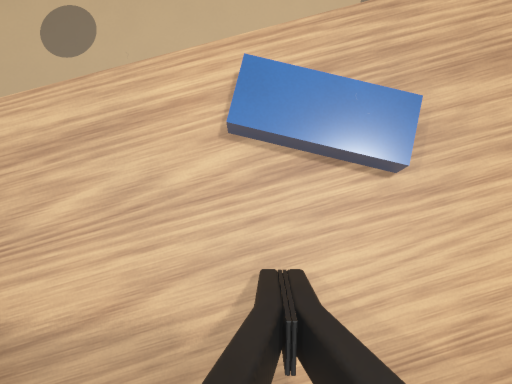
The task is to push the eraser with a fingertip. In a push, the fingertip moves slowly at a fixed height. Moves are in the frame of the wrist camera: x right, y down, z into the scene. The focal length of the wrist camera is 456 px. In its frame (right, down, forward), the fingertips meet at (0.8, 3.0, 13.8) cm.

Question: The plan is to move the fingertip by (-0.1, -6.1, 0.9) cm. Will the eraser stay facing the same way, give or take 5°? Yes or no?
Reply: No

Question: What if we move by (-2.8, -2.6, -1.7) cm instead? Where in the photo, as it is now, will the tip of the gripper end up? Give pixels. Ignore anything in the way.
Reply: (177, 207)

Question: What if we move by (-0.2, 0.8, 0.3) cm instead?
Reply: (274, 313)

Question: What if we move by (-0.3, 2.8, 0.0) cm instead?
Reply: (272, 382)
